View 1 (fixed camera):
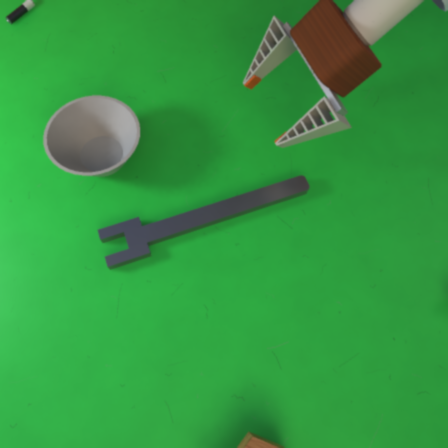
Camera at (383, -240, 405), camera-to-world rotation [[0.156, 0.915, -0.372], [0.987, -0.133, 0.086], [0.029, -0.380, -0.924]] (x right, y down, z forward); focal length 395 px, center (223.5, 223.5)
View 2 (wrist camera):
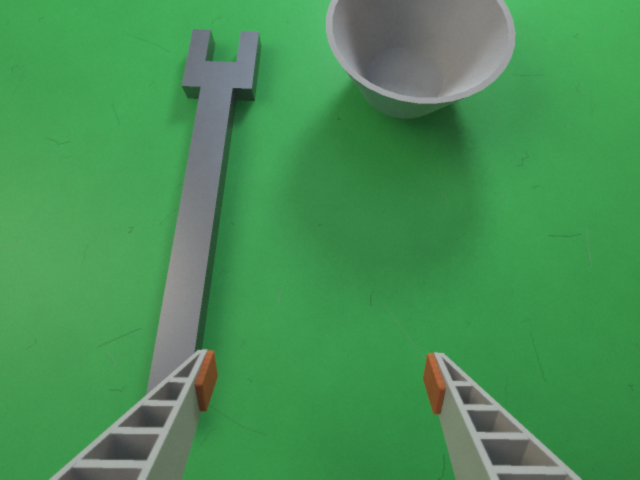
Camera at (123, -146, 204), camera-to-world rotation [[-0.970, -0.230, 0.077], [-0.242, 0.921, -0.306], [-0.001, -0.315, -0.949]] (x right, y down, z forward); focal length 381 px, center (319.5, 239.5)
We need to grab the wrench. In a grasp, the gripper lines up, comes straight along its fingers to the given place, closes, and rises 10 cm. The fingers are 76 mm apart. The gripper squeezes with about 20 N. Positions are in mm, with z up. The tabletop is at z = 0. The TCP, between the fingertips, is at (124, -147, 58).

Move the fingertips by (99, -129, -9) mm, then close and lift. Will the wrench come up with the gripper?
No

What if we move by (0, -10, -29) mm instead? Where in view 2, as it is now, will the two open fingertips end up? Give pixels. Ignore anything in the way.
(240, 340) and (411, 342)

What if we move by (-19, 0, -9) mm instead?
(269, 375) and (467, 378)

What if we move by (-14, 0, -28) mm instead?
(263, 371) and (438, 374)

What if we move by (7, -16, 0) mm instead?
(212, 316) and (412, 318)

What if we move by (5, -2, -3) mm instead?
(209, 353) and (410, 356)

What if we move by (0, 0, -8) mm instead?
(221, 363) and (419, 365)

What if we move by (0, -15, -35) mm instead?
(246, 331) and (410, 333)
